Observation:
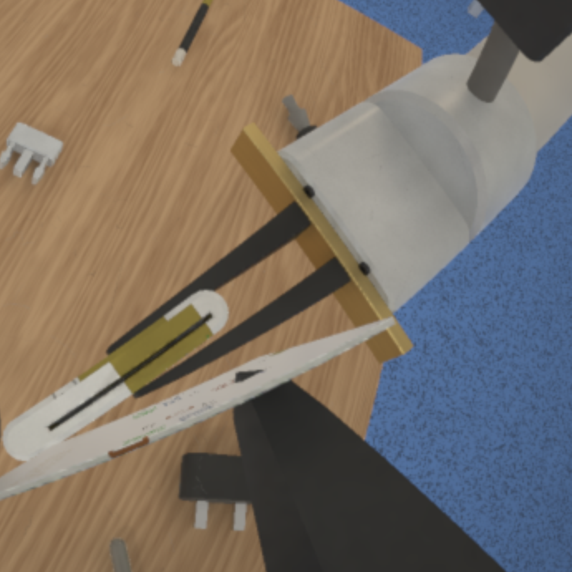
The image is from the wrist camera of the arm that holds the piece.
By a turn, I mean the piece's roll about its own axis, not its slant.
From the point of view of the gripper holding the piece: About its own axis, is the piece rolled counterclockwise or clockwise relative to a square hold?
Counterclockwise
